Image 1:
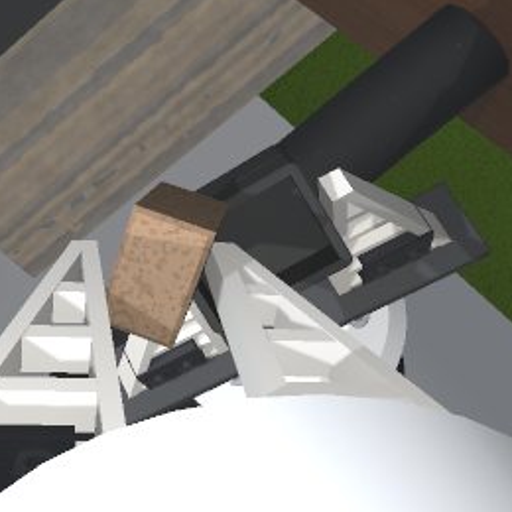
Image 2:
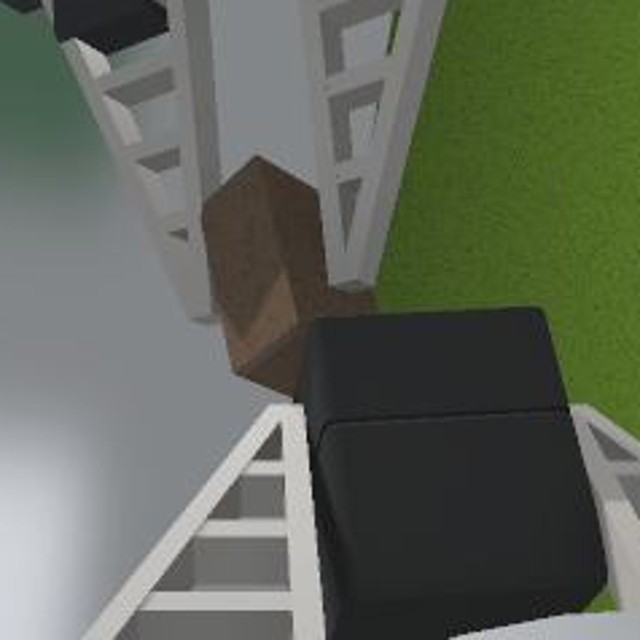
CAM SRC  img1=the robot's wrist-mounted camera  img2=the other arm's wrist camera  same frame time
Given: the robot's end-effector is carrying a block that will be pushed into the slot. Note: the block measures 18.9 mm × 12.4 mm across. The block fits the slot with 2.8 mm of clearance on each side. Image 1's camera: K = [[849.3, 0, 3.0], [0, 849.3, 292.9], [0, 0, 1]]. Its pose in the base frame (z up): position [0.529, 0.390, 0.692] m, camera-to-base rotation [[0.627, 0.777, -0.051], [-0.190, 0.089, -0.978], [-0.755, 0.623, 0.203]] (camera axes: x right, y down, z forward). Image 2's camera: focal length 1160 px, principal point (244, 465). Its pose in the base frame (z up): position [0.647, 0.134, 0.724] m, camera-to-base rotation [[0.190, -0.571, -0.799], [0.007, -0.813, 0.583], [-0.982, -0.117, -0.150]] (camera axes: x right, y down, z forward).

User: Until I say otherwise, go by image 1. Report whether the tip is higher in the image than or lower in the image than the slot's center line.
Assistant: Higher
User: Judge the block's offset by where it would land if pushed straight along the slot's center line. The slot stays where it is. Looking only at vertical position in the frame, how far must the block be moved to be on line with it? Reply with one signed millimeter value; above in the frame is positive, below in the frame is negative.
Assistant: -2.3 mm
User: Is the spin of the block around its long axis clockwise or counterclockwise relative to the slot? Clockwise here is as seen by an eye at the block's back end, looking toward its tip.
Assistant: Counterclockwise
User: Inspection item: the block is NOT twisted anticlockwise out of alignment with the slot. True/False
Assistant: False
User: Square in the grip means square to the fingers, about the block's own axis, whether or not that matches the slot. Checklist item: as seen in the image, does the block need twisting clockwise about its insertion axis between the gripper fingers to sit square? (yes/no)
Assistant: No
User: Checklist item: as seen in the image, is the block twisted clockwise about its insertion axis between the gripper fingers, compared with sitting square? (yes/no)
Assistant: Yes
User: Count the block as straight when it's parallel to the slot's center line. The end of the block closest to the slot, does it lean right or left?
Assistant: It leans right.
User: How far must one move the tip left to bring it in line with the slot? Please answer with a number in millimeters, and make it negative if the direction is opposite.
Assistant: -13.8
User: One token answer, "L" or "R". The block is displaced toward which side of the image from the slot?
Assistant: L
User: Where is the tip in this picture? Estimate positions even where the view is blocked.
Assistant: (177, 241)
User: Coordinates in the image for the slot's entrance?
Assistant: (254, 251)
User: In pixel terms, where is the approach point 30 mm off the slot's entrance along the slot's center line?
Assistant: (267, 294)
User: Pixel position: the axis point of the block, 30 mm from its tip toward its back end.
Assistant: (153, 277)
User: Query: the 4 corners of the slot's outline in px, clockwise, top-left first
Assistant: (170, 244), (290, 174), (341, 259), (219, 323)
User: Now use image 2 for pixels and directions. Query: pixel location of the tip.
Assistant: (316, 375)
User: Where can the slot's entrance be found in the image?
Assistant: (411, 360)
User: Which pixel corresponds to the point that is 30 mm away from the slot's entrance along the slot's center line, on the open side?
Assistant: (375, 174)
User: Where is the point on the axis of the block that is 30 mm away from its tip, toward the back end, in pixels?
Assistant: (274, 209)
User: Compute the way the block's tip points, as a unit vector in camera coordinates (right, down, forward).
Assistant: [0.17, 0.84, -0.51]
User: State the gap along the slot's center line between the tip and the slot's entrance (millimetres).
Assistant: 4.5 mm
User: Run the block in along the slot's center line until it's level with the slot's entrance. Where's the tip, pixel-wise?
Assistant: (321, 404)
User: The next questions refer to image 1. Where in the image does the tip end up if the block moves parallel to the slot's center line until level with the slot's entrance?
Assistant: (178, 236)
